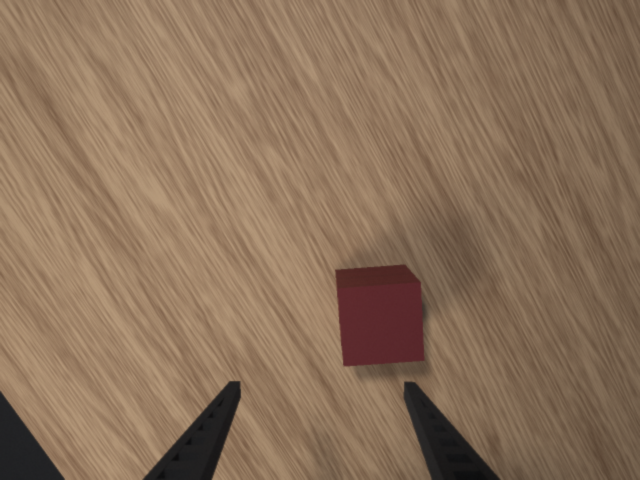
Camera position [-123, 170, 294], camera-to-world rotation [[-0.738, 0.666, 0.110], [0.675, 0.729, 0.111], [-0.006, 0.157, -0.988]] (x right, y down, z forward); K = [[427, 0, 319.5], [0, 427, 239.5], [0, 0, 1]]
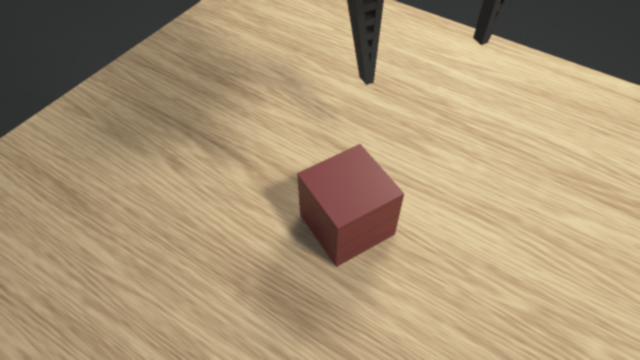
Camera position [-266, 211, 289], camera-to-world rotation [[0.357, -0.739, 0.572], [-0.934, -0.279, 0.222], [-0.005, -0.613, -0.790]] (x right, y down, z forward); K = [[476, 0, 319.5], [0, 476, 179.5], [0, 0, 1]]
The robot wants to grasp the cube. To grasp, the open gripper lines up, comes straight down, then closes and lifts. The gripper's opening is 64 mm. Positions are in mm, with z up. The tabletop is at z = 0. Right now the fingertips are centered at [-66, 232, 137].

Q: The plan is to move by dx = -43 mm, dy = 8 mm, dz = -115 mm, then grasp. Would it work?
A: No.
